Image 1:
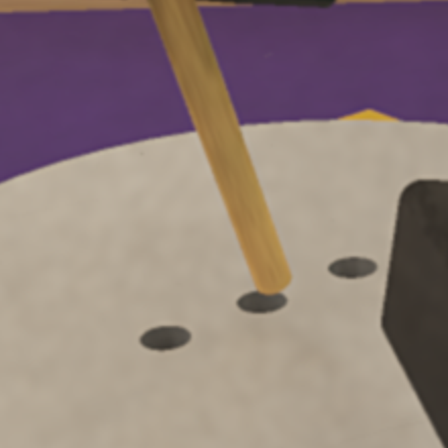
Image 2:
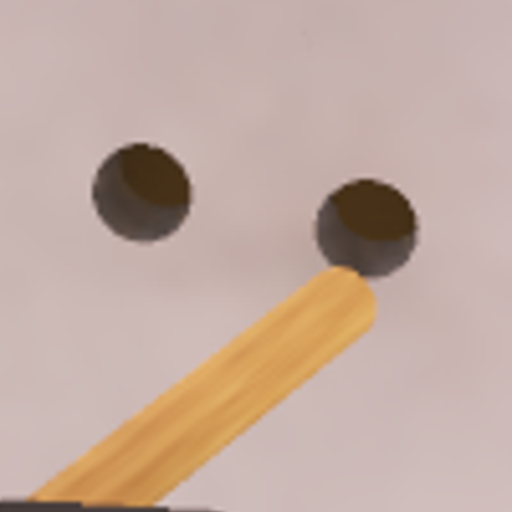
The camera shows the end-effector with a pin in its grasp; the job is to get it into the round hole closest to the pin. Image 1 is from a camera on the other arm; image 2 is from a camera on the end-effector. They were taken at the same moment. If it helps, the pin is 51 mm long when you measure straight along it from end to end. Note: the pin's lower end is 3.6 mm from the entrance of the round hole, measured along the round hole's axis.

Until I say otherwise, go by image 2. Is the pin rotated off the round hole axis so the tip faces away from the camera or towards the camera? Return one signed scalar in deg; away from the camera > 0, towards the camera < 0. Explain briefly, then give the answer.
Tip at (346, 299)
20 mm back along its center line: (151, 454)
If it were straight, that would be at (292, 427)
The difference has a component of 91.8 px away from the camera
At about 18.76 px/mm, that's 91.8 / 18.76 = 4.9 mm
Its back end leans asin(4.9 / 20) = 14° that way, so its tip points towards the camera
Final answer: -14
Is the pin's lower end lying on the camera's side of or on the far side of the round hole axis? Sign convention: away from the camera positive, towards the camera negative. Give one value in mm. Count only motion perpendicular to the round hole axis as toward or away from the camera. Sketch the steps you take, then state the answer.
Image 2: tip at (346, 299), round hole at (366, 230)
Image 1: tip at (274, 282), round hole at (262, 301)
Let g be the gap along the axis, d the offset away from image 2's camera, and s the offset to the right in image 2
s ≈ 0.5 mm
In image 2 it looks 3.9 mm out along the axis: 0.31 g + 0.95 d - 0.01 s = 3.9
In image 1 it looks 2.0 mm out along the axis: 0.89 g - 0.43 d + 0.15 s = 2.0
Solving: g = 3.6 mm, d = 2.9 mm
Final answer: 2.9
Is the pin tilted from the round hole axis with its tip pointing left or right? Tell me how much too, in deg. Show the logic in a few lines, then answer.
Tip at (346, 299)
20 mm back along its center line: (151, 454)
If it were straight, that would be at (292, 427)
The difference has a component of 120.3 px left
At about 20.28 px/mm, that's 120.3 / 20.28 = 5.9 mm
Its back end leans asin(5.9 / 20) = 17° that way, so its tip points right
Final answer: 17° right
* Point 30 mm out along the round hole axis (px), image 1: (243, 46)
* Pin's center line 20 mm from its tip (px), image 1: (226, 151)
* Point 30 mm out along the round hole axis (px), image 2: (284, 417)
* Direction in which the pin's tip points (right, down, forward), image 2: [0.59, -0.48, 0.65]
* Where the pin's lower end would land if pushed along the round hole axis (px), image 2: (355, 279)
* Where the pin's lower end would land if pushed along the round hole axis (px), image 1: (276, 311)
